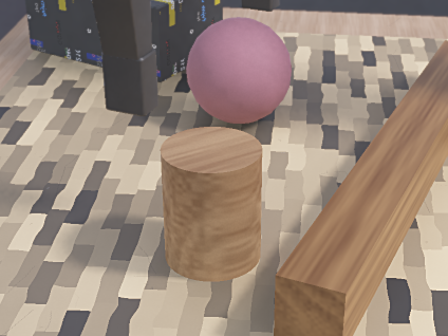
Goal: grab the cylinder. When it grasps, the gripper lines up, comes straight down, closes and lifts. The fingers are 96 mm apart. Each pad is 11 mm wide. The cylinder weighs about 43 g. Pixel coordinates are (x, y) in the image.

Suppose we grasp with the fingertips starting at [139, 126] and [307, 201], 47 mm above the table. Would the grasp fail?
No
